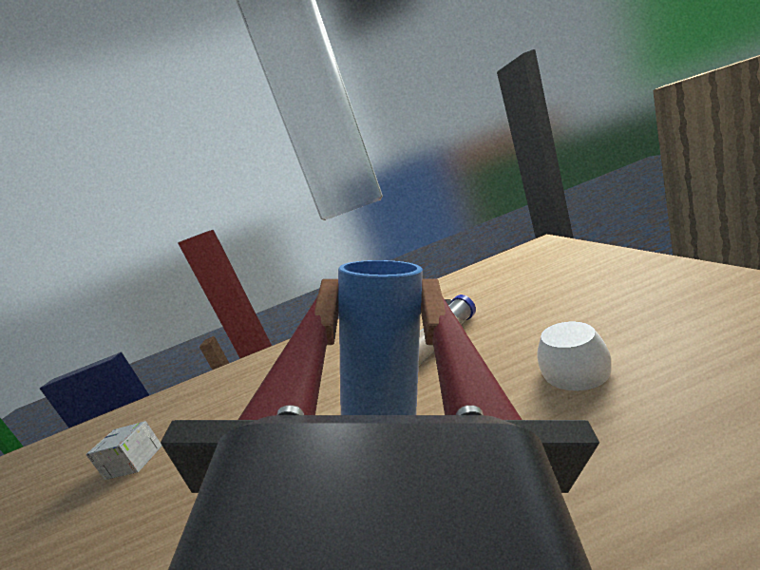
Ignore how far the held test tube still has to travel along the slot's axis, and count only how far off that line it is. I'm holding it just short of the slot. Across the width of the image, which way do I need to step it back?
To the right.
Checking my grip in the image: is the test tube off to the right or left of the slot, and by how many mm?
Left, 9.7 mm
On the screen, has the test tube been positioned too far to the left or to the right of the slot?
It has been positioned too far to the left.
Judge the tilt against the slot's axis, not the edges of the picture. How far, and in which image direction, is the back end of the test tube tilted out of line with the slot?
20.3° to the left
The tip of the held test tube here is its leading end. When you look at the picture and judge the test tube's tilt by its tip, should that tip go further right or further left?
The tip should go further left.
